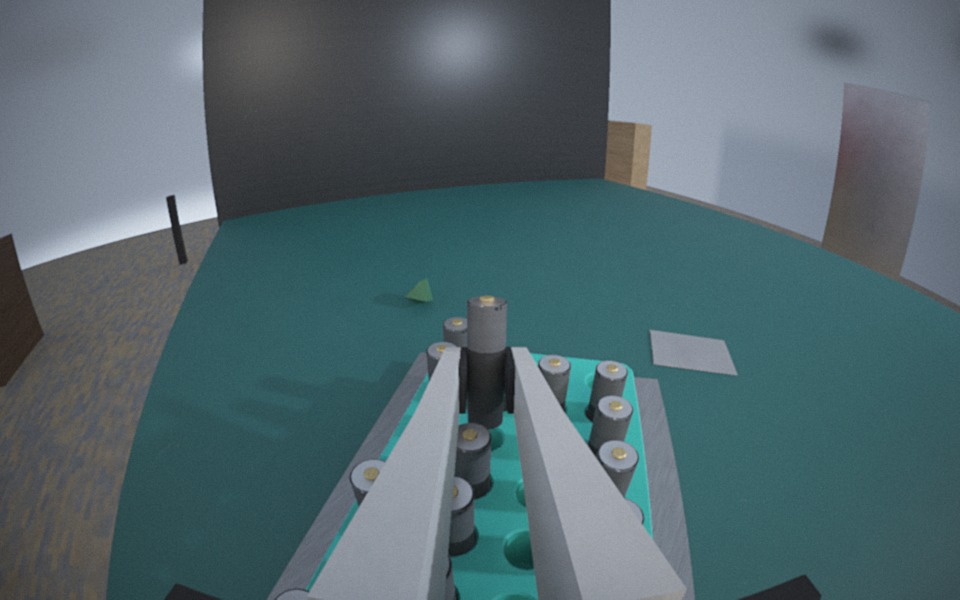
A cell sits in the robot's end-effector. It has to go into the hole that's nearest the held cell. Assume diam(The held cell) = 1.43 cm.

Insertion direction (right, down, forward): [0.00, 0.90, 0.43]
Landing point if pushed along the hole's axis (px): (484, 437)
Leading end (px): (485, 421)
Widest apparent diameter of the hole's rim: 37 px
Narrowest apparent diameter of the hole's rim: 26 px
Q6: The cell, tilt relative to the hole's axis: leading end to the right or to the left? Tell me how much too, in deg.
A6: 0 deg
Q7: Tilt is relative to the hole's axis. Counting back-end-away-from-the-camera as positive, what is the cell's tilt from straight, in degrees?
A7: 11 degrees
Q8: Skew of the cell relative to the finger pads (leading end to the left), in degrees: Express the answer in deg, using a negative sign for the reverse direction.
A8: 1
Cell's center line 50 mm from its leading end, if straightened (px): (486, 310)
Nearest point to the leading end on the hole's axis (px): (485, 420)
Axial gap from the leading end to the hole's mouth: 9.7 mm
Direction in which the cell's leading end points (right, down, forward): [-0.01, 0.97, 0.26]
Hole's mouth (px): (484, 437)
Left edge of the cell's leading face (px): (467, 420)
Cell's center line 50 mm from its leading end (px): (487, 300)
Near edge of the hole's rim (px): (484, 450)
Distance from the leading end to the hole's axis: 0.2 mm
